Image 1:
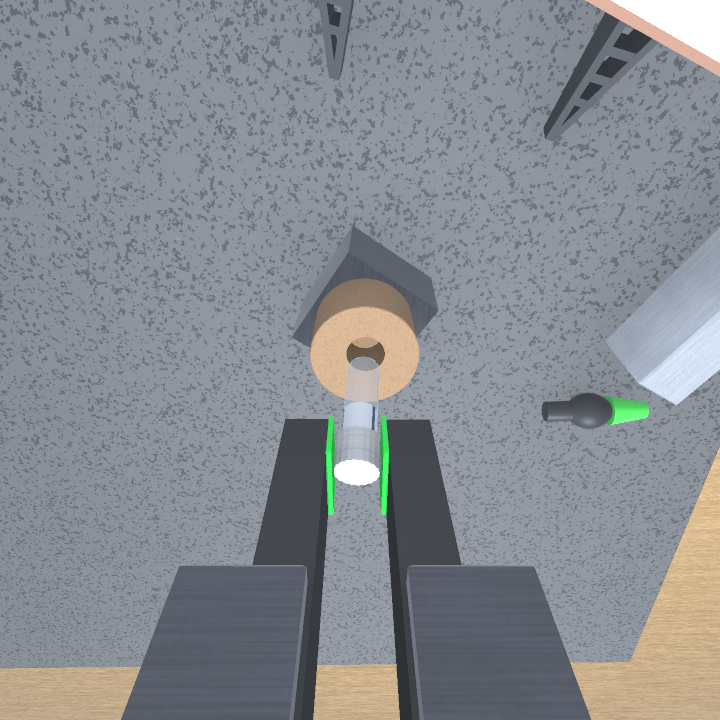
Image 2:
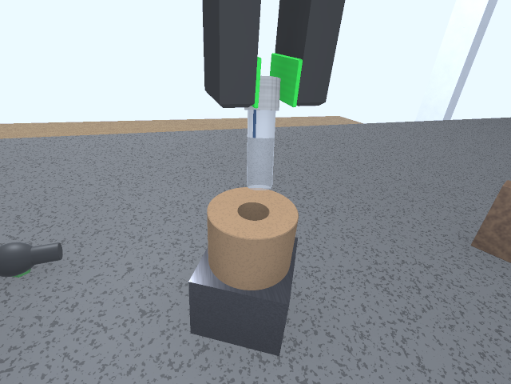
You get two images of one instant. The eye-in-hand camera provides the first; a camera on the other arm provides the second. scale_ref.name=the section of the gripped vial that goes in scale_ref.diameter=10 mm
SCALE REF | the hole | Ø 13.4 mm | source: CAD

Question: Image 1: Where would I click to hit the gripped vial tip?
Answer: (363, 366)

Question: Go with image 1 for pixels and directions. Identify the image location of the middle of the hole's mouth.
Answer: (365, 354)

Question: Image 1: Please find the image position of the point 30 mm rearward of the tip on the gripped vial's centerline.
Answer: (358, 443)

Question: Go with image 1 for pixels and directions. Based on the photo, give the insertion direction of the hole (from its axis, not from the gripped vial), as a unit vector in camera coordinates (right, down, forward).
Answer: [0.00, -0.49, 0.87]

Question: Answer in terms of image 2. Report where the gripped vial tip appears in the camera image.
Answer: (259, 187)

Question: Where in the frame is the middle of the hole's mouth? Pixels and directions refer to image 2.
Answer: (253, 211)

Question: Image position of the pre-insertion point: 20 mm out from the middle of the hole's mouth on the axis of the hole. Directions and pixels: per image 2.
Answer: (256, 167)

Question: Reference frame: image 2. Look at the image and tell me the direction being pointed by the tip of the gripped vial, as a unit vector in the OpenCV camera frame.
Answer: [-0.03, 0.96, 0.26]

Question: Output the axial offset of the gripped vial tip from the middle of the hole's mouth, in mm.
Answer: 12.4 mm

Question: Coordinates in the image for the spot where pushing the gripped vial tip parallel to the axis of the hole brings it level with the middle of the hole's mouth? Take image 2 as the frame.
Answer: (257, 213)

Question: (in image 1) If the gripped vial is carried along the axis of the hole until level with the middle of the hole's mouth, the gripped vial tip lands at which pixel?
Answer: (363, 348)

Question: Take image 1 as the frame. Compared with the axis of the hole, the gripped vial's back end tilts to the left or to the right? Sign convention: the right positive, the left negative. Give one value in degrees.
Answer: -4

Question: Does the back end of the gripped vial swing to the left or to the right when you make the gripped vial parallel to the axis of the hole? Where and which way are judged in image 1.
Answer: right

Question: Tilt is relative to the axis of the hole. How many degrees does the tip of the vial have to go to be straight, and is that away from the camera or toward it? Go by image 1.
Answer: 15°, away from the camera

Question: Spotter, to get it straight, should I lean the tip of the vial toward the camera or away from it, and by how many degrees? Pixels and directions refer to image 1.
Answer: Away from the camera, 15°

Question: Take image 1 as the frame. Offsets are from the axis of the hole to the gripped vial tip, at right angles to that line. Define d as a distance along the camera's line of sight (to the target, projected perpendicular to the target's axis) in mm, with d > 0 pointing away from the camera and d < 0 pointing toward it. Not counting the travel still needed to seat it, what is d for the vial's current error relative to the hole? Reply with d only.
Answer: -2.3

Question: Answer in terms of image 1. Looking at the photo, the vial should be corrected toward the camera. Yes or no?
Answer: No

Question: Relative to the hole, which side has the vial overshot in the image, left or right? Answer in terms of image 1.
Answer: Left

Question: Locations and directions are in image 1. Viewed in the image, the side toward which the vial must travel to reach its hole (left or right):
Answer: Right
